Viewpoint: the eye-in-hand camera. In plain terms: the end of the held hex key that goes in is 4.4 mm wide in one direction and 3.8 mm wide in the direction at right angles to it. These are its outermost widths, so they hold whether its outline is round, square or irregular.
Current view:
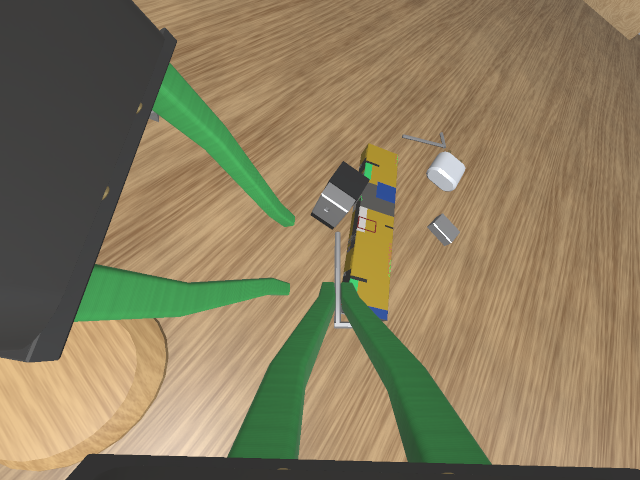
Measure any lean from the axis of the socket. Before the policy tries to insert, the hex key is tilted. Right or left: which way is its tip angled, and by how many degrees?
Left, 29 degrees
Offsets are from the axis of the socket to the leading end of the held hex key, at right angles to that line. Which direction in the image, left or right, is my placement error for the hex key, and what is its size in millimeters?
Right, 16.7 mm
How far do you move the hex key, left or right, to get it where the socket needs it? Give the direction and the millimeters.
16.7 mm left
